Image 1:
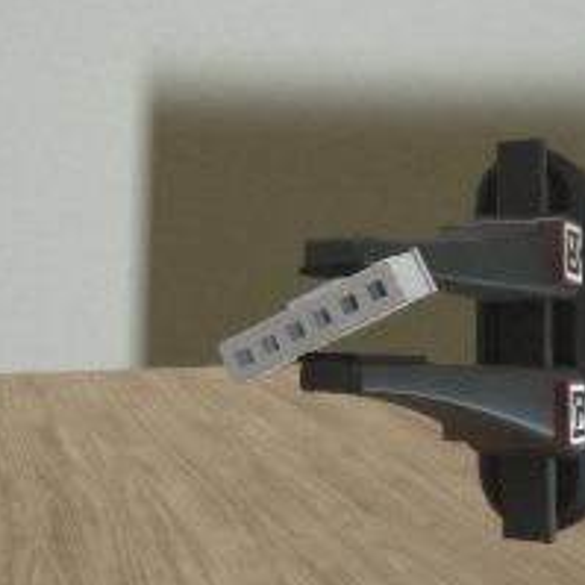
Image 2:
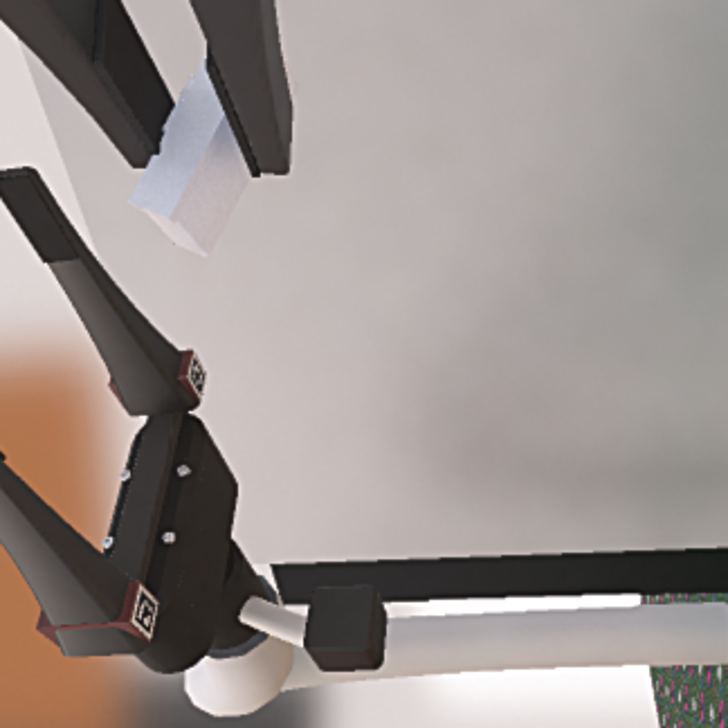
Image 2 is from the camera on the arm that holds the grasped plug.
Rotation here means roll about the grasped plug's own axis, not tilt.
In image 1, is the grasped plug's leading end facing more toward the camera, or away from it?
Toward

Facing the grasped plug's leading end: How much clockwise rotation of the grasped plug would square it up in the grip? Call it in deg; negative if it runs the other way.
24

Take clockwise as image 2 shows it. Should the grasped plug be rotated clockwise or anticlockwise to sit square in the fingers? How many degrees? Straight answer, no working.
Anticlockwise, 24°

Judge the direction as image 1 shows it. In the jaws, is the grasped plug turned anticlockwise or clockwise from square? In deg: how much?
Anticlockwise, 24°
